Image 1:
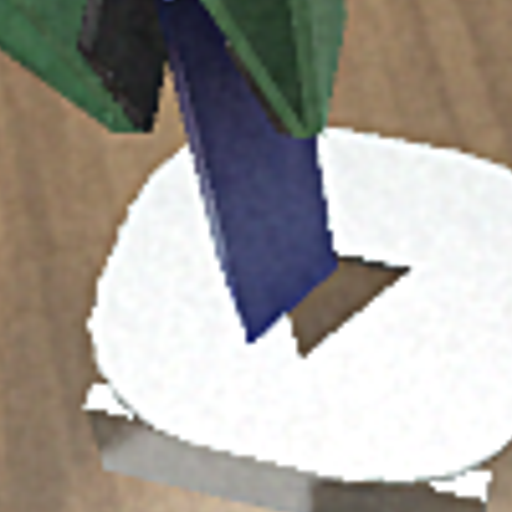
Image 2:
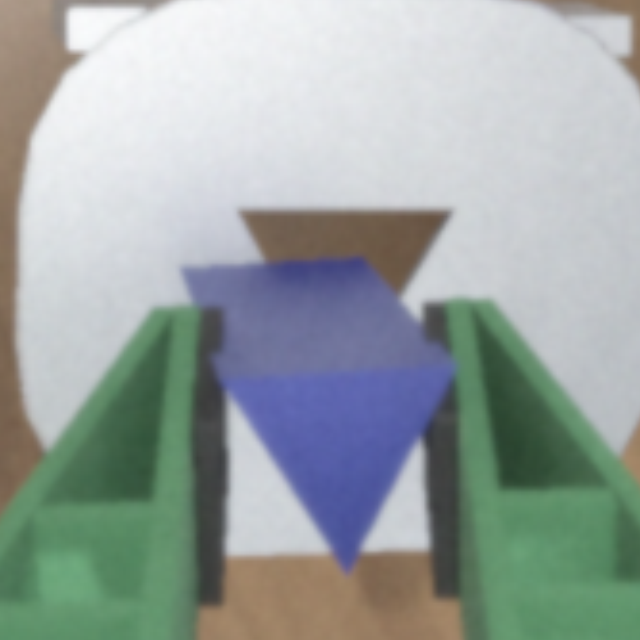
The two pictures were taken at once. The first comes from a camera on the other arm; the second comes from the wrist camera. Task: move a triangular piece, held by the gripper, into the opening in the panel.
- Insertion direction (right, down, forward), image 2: [-0.25, -0.11, 0.96]

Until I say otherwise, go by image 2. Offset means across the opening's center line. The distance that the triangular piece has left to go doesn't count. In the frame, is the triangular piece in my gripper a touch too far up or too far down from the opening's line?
down

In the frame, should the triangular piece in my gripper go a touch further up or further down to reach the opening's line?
up

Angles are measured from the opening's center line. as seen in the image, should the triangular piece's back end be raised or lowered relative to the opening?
it should be lowered.

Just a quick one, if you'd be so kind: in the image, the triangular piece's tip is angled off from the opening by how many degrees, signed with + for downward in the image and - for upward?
+3°

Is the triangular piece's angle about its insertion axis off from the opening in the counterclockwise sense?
Yes.

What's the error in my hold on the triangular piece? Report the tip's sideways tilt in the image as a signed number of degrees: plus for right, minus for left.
5°

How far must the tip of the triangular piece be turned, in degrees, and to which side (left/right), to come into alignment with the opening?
5 degrees, left
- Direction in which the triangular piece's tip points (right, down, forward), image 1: [0.17, 0.52, 0.84]
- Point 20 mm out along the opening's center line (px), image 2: [402, 326]
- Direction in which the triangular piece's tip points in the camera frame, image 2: [-0.16, -0.05, 0.99]
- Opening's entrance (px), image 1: [326, 288]
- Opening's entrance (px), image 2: [345, 273]
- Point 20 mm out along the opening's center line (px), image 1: [318, 171]
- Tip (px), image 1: [267, 290]
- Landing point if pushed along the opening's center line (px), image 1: [268, 298]
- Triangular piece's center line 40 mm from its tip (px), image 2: [327, 413]
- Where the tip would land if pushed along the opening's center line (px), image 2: [269, 310]
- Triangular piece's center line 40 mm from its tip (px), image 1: [206, 8]
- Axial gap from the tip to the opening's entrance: 2 mm
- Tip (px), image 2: [273, 314]

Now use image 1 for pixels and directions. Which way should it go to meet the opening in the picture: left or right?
Right

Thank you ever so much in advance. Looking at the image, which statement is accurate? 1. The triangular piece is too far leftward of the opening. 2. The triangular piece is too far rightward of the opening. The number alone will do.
1
